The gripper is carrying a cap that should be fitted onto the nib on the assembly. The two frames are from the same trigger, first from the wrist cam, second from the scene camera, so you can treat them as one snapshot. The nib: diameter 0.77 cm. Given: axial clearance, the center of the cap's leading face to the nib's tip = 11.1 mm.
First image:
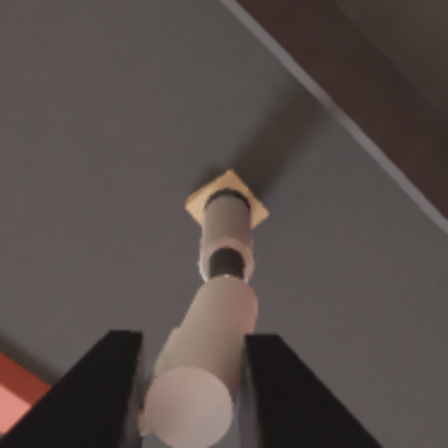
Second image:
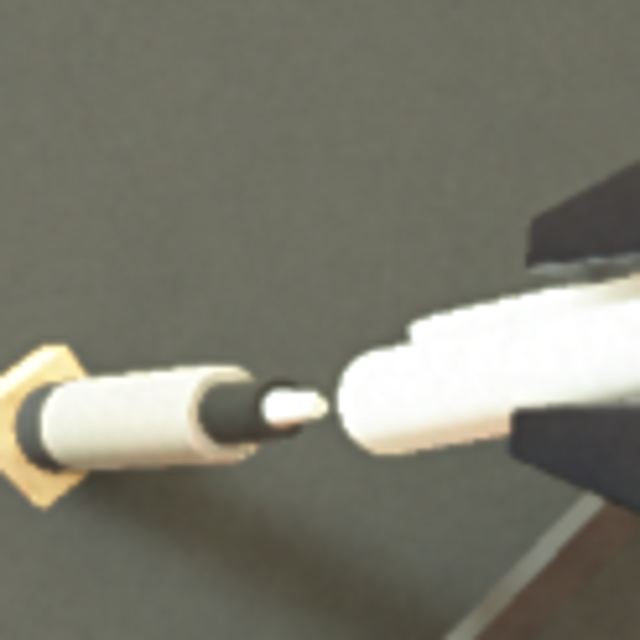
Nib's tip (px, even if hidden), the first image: x=226, y=298
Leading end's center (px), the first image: x=226, y=306
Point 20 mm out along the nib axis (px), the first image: x=225, y=334
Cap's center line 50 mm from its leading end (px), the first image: x=194, y=393
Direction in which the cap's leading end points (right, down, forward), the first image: [0.09, -0.19, 0.98]
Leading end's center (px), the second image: x=382, y=404
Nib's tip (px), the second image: x=317, y=406
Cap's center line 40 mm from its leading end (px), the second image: x=604, y=360
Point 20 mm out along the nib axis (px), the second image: x=405, y=399
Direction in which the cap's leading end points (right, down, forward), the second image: [-0.48, 0.06, 0.88]
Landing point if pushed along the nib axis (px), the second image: x=334, y=408
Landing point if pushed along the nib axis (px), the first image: x=226, y=287
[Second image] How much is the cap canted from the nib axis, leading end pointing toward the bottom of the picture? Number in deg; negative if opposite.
+4
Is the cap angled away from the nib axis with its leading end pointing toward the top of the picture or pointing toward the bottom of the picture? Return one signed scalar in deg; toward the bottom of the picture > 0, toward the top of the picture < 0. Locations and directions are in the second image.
+4
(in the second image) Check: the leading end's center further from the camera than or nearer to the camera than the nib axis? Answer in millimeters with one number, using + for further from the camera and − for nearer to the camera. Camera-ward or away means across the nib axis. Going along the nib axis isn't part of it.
+2
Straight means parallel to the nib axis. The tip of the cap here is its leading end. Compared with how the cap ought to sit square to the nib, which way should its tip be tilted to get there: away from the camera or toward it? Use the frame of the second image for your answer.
Away from the camera
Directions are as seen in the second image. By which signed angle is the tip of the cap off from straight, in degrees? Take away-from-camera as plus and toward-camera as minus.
-5°
